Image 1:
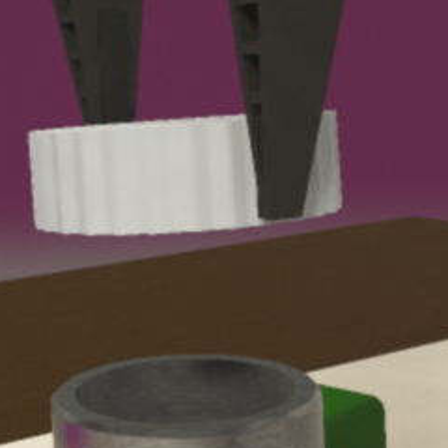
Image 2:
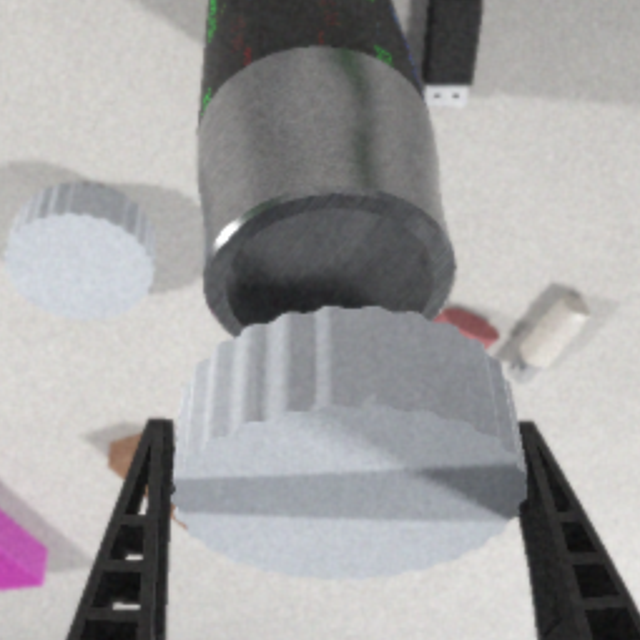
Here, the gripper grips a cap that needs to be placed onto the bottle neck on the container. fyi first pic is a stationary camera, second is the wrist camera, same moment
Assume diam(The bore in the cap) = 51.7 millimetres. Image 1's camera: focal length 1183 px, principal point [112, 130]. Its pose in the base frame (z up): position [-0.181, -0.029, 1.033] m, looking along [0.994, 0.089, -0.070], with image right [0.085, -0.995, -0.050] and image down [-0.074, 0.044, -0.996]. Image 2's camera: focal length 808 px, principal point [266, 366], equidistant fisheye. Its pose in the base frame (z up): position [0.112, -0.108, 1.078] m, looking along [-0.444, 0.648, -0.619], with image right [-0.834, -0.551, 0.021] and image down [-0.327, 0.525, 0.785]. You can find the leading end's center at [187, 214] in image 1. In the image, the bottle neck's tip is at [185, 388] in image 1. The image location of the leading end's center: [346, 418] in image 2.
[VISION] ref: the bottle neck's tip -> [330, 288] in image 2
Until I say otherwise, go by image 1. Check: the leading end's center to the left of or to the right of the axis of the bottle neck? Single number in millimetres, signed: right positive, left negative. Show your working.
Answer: Leading end at [187, 214], bottle neck at [185, 388]
Gap along the axis ≈ 32.5 mm
Pushed straight on, it lands at [195, 386]
Its miss has a component of 10.3 px right
Scale that way ≈ 5.35 px/mm
Offset = 10.3 / 5.35 = 1.9 mm
So: +1.9

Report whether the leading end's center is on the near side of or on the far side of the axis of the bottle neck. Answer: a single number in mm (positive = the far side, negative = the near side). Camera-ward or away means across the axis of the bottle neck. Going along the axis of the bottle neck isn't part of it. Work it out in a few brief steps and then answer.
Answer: Image 1: leading end at [187, 214], bottle neck at [185, 388]
Image 2: leading end at [346, 418], bottle neck at [330, 288]
Let g be the gap along the axis, d the offset away from image 1's camera, and s the offset to the right in image 1
s ≈ 1.9 mm
In image 1 it looks 31.4 mm out along the axis: 0.96 g + 0.28 d = 31.4
In image 2 it looks 0.5 mm across the axis (right is positive): -0.78 d + 0.63 s = 0.5
Solving: g = 32.4 mm, d = 0.9 mm
So: +0.9

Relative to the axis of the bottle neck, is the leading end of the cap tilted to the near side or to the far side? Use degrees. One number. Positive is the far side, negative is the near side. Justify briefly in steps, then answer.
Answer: If it were straight, the cap would be seen about 82° from end-on
It's seen about 84° from end-on
Its tail end leans 84 - 82 = 2° to the far side, so its leading end points to the near side
So: -2

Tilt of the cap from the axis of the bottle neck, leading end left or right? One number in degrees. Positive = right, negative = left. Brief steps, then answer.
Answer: Leading end at [187, 214]
10 mm back along its center line: [183, 161]
If it were straight, that would be at [184, 161]
The difference has a component of 1.2 px left
At about 5.41 px/mm, that's 1.2 / 5.41 = 0.2 mm
Its tail end leans asin(0.2 / 10) = 1° that way, so its leading end points right
So: +1
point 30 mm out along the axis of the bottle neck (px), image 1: [177, 229]
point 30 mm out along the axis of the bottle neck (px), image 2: [343, 413]
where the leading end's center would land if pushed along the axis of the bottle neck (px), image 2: [332, 281]

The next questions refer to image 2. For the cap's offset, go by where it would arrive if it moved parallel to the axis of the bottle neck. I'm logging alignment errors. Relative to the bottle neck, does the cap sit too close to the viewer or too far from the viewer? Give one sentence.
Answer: It sits too close to the viewer.
